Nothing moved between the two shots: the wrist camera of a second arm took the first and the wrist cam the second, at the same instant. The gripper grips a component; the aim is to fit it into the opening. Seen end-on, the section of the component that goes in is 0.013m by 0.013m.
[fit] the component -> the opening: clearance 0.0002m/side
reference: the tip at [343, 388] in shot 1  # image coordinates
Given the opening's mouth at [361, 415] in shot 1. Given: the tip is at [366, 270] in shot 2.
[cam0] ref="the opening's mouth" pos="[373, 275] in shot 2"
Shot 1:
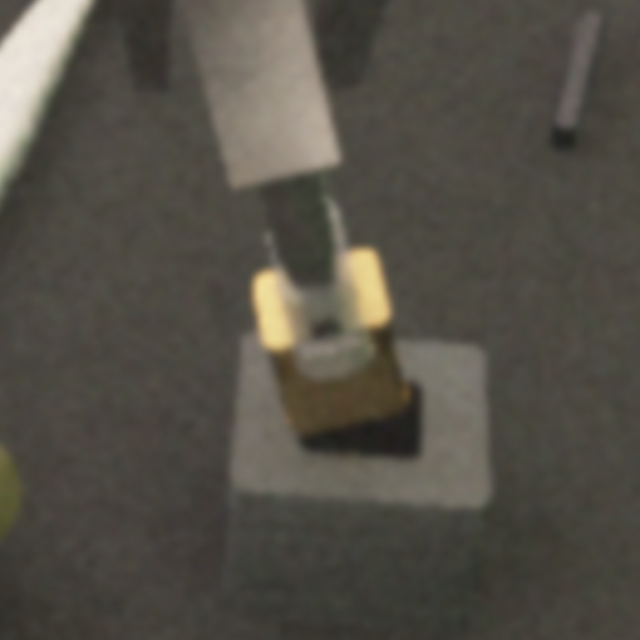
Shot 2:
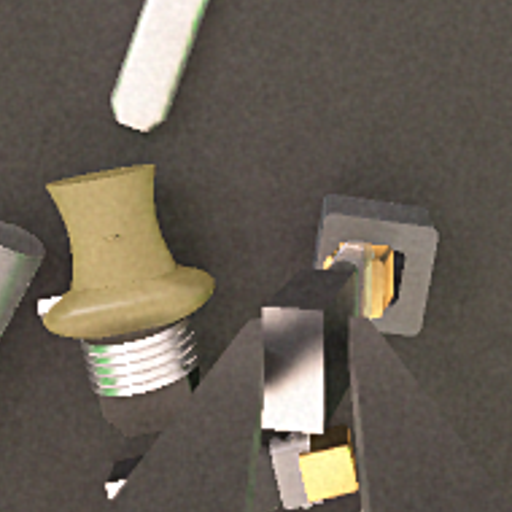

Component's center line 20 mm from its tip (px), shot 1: [305, 240]
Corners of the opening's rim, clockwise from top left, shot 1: [301, 371], [424, 380], [424, 461], [296, 451]
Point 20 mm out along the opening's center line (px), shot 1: [377, 265]
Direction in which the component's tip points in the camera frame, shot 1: [0.25, 0.75, 0.61]
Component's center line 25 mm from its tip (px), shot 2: [340, 306]
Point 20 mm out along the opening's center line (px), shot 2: [379, 307]
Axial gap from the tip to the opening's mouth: 2 mm
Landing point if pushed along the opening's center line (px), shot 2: [365, 267]
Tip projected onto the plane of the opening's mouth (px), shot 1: [341, 404]
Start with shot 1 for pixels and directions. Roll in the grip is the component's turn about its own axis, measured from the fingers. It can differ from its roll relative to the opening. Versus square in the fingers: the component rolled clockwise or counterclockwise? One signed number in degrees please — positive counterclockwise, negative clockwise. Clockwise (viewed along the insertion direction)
0
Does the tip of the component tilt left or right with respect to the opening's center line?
Right
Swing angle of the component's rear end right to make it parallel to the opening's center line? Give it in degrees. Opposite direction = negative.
15
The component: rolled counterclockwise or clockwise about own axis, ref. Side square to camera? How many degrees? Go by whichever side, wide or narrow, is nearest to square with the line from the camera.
1° clockwise
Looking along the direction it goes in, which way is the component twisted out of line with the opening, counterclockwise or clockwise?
It's twisted 9° counterclockwise out of line.
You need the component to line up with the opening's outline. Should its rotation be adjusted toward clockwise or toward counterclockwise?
It should be adjusted toward clockwise.
